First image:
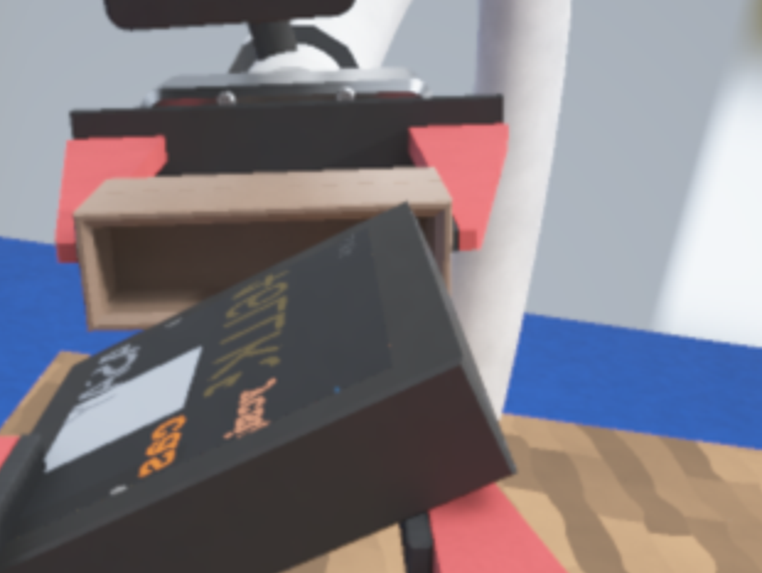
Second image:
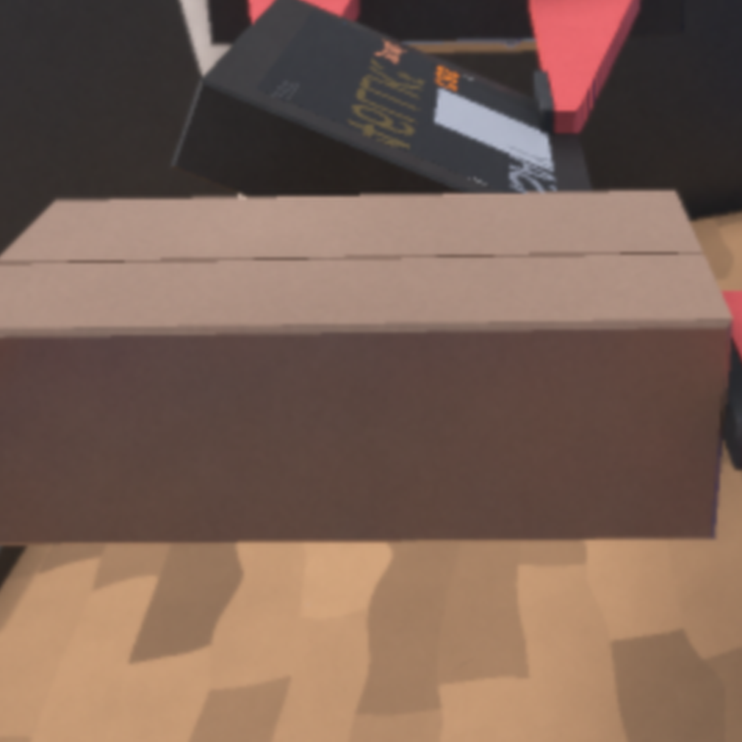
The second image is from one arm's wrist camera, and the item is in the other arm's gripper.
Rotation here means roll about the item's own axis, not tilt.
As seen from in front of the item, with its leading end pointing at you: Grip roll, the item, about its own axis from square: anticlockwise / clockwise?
clockwise
